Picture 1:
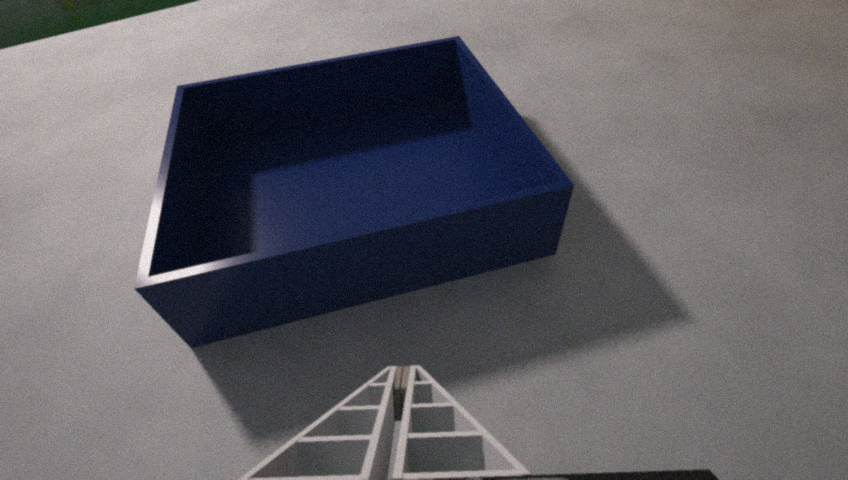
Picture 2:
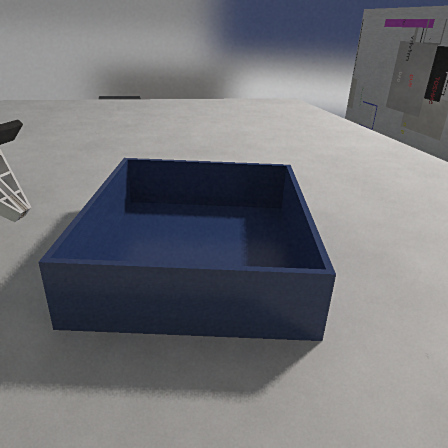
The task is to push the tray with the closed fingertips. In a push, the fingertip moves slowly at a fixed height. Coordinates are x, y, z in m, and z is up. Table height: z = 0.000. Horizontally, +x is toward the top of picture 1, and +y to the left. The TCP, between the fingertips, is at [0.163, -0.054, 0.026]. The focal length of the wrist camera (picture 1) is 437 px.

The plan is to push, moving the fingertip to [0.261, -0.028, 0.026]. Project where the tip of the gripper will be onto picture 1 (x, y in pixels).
[356, 183]

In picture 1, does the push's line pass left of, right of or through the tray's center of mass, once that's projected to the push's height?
Through it

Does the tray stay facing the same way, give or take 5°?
Yes.

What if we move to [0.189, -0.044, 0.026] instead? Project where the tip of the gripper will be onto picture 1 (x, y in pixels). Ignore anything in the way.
[380, 313]

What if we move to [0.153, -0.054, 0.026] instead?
[403, 412]
